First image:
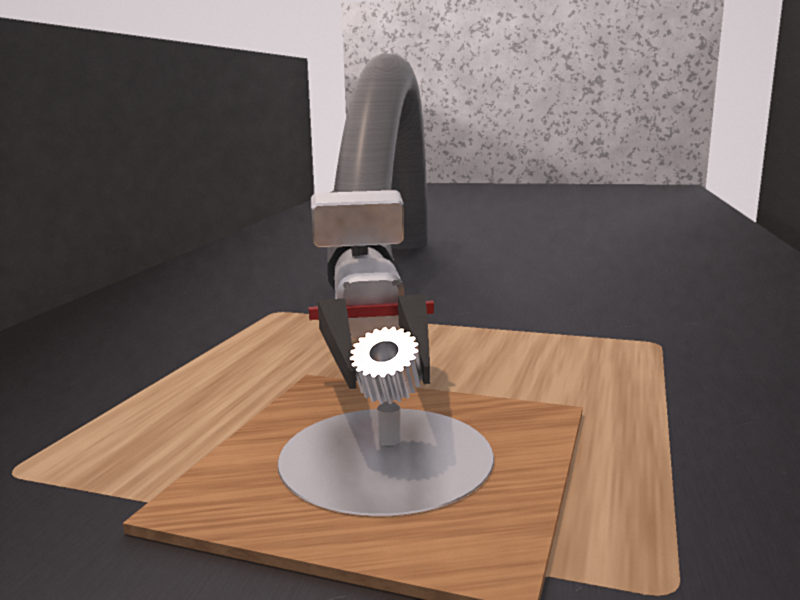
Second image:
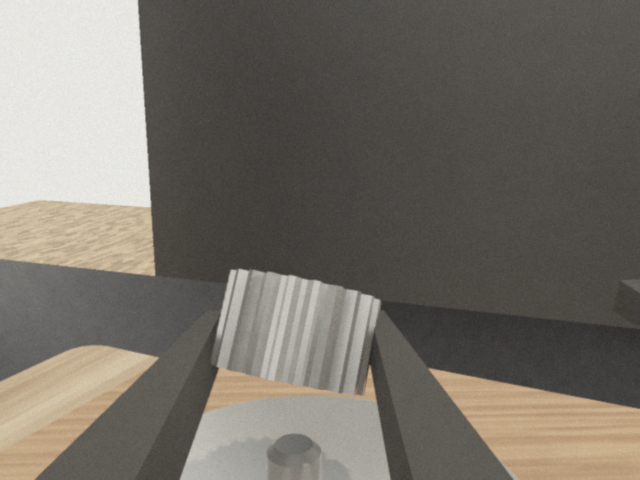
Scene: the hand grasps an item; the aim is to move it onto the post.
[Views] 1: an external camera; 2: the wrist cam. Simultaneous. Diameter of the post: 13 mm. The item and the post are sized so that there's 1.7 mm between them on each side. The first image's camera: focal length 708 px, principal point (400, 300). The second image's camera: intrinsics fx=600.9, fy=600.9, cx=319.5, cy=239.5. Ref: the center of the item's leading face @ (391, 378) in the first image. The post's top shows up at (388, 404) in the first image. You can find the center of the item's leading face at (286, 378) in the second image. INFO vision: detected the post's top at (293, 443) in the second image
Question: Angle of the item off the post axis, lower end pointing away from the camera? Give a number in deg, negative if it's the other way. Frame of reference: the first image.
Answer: 25
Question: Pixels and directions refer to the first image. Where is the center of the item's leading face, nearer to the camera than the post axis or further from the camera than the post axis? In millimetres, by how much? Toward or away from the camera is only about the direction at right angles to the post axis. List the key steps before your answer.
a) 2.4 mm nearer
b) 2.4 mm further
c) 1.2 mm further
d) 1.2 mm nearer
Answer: The first image: lower end at (391, 378), post at (388, 404)
The second image: lower end at (286, 378), post at (293, 443)
Let g be the gap along the axis, d the offset away from the first image's camera, and s the offset to the right in the first image
s ≈ 1.7 mm
In the first image it looks 14.0 mm out along the axis: 0.91 g + 0.41 d = 14.0
In the second image it looks 14.3 mm out along the axis: 0.85 g - 0.52 d + 0.07 s = 14.3
Solving: g = 15.9 mm, d = -1.2 mm
Answer: d
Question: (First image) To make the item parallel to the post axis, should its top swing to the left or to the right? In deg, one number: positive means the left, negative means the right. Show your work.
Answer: Lower end at (391, 378)
20 mm back along its center line: (384, 353)
If it were straight, that would be at (390, 344)
The difference has a component of 5.9 px to the left
At about 1.85 px/mm, that's 5.9 / 1.85 = 3.2 mm
Its top leans asin(3.2 / 20) = 9° that way, so its lower end points to the right
Answer: -9
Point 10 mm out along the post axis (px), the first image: (388, 387)
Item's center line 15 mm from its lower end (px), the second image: (299, 315)
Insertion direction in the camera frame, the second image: [0.00, 0.97, 0.23]
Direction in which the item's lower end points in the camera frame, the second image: [-0.20, 0.96, -0.18]
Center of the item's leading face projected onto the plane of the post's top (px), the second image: (287, 440)
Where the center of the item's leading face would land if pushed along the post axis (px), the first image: (391, 405)
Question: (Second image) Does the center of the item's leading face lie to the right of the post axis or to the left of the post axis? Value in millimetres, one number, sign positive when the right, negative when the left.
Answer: -1.5
